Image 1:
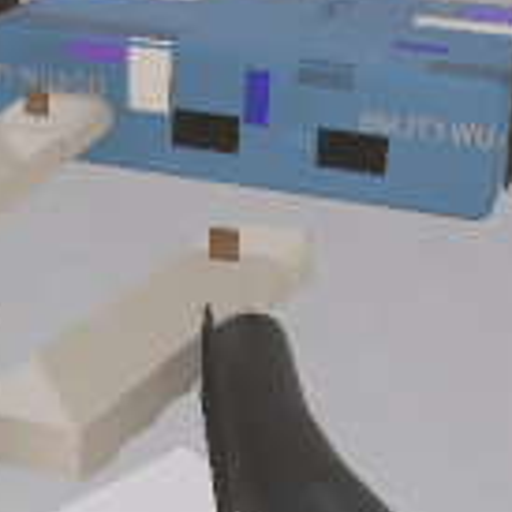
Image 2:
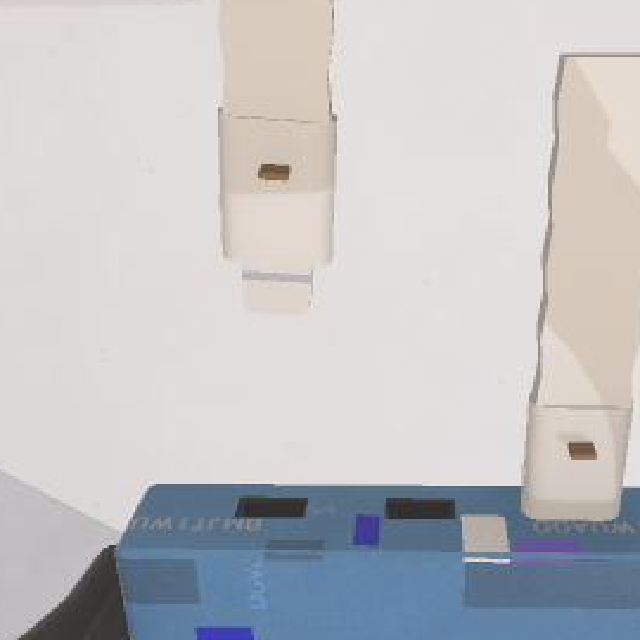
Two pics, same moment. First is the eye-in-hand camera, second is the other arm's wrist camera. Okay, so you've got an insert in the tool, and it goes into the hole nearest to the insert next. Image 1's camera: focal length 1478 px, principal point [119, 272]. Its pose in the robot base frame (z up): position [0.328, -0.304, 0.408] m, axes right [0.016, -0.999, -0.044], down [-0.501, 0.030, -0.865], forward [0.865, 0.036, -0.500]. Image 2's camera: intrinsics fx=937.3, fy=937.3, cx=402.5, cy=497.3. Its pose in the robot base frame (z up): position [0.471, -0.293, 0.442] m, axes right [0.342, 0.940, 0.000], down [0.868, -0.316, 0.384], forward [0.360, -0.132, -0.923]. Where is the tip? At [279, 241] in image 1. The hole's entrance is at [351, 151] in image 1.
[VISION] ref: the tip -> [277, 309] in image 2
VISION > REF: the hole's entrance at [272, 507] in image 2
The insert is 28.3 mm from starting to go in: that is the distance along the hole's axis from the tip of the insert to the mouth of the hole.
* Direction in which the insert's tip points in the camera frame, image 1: [0.43, -0.28, 0.86]
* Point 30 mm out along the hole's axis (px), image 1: [296, 224]
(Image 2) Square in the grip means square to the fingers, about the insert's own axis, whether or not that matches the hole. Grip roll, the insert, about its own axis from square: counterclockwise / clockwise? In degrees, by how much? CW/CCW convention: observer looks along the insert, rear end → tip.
0°
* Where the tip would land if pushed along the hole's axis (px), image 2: [291, 496]
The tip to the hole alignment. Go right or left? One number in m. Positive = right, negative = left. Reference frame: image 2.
-0.003
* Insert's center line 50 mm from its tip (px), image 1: [102, 380]
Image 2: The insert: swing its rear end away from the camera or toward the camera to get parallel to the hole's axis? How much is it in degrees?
Away, 5°
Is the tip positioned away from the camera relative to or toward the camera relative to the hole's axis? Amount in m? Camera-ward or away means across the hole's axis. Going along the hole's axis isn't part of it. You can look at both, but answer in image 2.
Away, 0.003 m
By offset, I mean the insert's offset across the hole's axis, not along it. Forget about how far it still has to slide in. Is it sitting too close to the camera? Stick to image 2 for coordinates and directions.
No
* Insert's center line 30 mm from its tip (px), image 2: [277, 60]
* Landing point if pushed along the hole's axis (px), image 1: [332, 171]
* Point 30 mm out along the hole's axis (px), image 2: [254, 304]
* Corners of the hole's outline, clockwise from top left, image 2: [243, 498], [306, 498], [302, 516], [237, 515]
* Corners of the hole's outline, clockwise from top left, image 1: [320, 130], [385, 139], [382, 173], [317, 164]
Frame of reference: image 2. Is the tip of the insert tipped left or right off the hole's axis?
Left
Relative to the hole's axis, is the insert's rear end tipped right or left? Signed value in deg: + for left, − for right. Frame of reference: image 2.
-4
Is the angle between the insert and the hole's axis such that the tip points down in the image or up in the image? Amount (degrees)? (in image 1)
Down, 4°
